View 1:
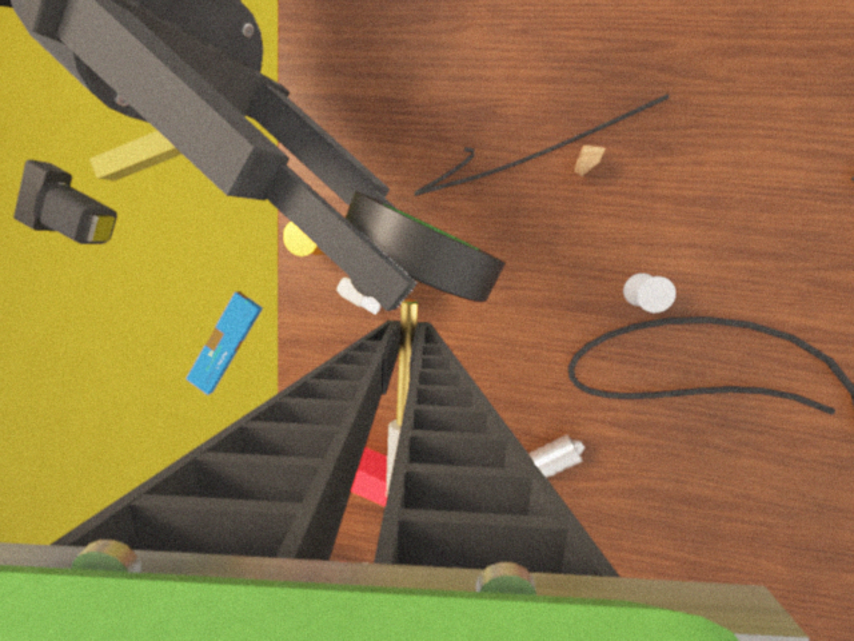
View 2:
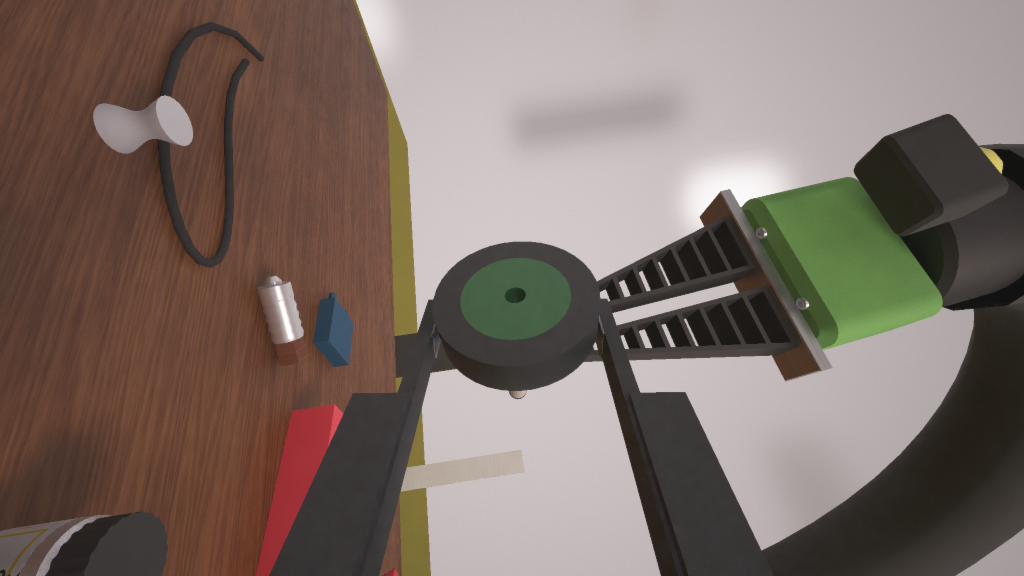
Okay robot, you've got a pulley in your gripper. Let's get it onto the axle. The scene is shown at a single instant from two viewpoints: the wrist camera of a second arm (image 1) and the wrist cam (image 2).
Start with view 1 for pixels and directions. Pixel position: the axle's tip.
(410, 300)

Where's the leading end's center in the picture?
(414, 266)

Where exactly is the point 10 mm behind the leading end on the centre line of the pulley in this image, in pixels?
(426, 240)

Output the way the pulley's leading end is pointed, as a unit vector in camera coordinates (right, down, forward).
[-0.42, 0.88, 0.24]

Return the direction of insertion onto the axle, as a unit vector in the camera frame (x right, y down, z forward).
[-0.06, 0.97, 0.25]

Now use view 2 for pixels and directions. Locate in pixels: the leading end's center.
(518, 322)

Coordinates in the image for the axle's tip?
(522, 333)

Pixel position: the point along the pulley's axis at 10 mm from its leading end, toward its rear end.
(516, 304)

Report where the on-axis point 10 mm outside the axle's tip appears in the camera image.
(523, 325)

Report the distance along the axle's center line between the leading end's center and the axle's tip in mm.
12 mm

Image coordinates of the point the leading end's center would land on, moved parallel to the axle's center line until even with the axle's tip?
(518, 332)

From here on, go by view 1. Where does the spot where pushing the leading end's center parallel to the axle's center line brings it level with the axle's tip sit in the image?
(413, 299)

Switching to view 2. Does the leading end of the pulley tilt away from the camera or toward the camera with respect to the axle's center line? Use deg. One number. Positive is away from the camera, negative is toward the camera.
-20

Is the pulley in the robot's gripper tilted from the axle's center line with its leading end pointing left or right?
Right

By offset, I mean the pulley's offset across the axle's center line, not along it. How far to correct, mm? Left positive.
-2 mm

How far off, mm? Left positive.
2 mm
